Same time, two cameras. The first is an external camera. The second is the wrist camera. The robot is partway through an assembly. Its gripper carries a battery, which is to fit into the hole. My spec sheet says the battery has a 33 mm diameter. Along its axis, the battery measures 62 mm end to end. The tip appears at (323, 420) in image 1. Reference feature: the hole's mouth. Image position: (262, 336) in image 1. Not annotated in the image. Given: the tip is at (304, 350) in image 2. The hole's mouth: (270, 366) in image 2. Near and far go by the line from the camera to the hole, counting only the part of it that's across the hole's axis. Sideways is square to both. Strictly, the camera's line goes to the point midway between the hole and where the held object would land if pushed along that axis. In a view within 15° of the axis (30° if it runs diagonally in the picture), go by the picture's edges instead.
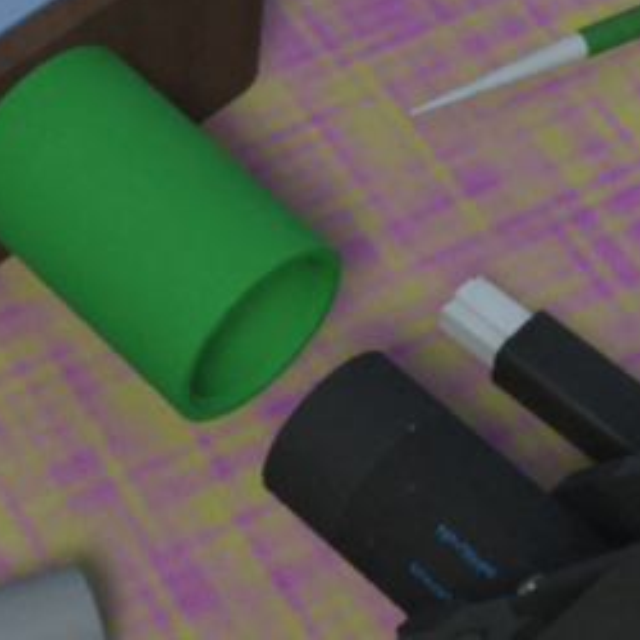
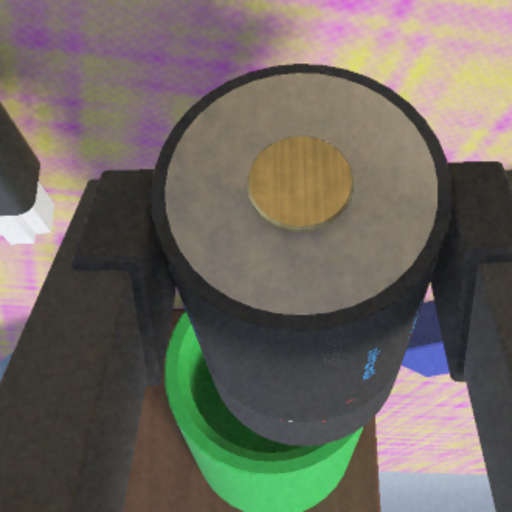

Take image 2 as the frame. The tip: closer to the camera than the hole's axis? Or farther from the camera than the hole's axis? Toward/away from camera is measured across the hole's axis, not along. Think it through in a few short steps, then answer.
Image 2: tip at (304, 350), hole at (270, 366)
Image 1: tip at (323, 420), hole at (262, 336)
Let g be the gap along the axis, d the offset away from image 2's camera, and s the offset to the right in image 2
s ≈ 6.1 mm
In image 2 it looks 2.5 mm out along the axis: 0.28 g + 0.96 d - 0.06 s = 2.5
In image 1 it looks 18.7 mm out along the axis: 0.93 g + 0.33 d - 0.18 s = 18.7
Solving: g = 22.6 mm, d = -3.6 mm
=> closer
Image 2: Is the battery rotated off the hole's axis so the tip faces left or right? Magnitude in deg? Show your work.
Tip at (304, 350)
50 mm back along its center line: (301, 228)
If it were straight, that would be at (314, 227)
The difference has a component of 13.4 px left
At about 8.29 px/mm, that's 13.4 / 8.29 = 1.6 mm
Its rear end leans asin(1.6 / 50) = 2° that way, so its tip points right
=> 2° right
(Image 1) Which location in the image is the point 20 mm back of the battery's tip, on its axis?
(403, 489)
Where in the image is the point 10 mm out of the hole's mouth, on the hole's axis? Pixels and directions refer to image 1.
(298, 369)
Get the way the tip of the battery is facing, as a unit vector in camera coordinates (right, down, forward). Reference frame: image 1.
[-0.68, -0.57, 0.46]
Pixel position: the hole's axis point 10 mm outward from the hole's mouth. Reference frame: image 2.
(270, 351)
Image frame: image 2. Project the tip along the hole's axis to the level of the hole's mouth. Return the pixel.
(301, 384)
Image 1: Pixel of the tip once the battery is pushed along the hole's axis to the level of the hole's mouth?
(240, 342)
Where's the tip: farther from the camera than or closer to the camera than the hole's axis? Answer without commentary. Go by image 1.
closer
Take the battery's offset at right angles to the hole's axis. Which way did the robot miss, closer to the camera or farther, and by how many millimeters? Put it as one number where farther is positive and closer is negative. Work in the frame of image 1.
-6.0 mm
